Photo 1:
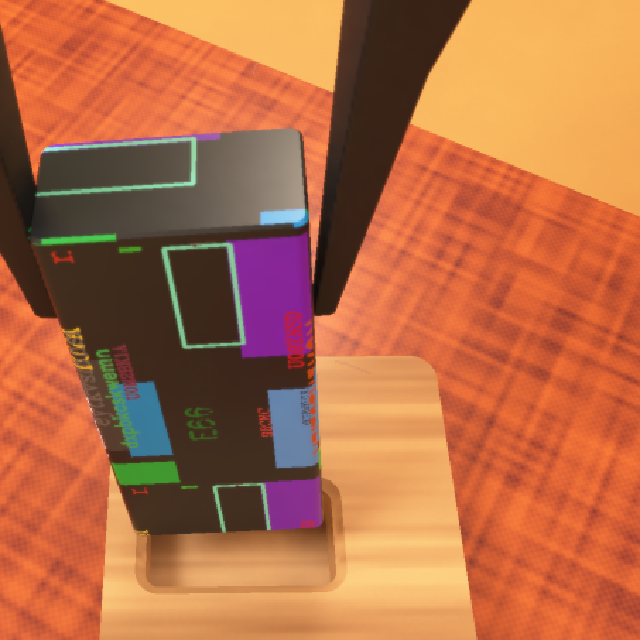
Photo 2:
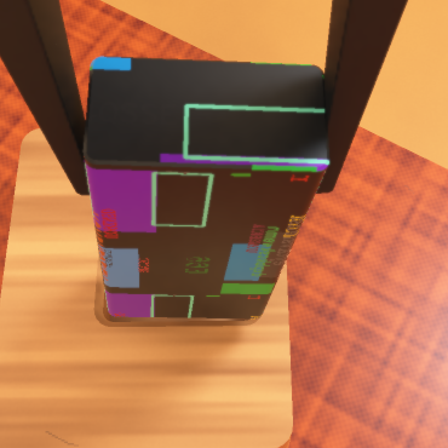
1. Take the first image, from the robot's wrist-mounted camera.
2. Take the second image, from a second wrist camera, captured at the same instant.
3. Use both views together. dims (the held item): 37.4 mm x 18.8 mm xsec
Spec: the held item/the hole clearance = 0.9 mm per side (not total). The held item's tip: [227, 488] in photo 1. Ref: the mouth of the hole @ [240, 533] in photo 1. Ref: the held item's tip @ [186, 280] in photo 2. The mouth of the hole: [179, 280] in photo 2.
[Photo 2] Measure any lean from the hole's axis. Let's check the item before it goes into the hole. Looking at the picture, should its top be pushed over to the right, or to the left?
Left

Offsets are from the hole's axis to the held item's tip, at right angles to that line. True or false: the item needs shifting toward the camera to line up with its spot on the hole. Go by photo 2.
False

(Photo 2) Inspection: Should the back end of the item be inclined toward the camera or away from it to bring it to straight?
The back end should be inclined 5° away from the camera.

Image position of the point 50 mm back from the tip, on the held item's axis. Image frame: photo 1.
[200, 346]

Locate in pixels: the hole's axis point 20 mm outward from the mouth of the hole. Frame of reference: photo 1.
[241, 494]

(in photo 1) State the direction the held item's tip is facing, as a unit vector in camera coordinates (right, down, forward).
[0.09, 0.66, 0.75]

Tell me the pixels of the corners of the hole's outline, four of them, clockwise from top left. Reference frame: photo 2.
[106, 243], [254, 242], [255, 317], [101, 319]

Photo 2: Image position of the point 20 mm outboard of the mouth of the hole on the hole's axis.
[174, 249]

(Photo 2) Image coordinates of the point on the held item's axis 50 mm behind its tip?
[196, 204]

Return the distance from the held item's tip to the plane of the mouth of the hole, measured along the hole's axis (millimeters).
12.1 mm

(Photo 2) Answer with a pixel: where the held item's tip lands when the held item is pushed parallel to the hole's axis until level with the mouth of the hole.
[189, 297]

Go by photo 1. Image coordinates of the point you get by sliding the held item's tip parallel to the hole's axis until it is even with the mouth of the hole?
[227, 512]

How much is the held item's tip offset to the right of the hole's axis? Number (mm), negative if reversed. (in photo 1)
-2.7

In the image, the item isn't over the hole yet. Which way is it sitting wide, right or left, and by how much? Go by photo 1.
Left, 2.7 mm

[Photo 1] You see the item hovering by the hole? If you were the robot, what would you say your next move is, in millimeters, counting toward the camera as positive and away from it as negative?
+4.5 mm

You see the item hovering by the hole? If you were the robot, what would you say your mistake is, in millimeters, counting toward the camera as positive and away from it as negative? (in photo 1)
-4.5 mm
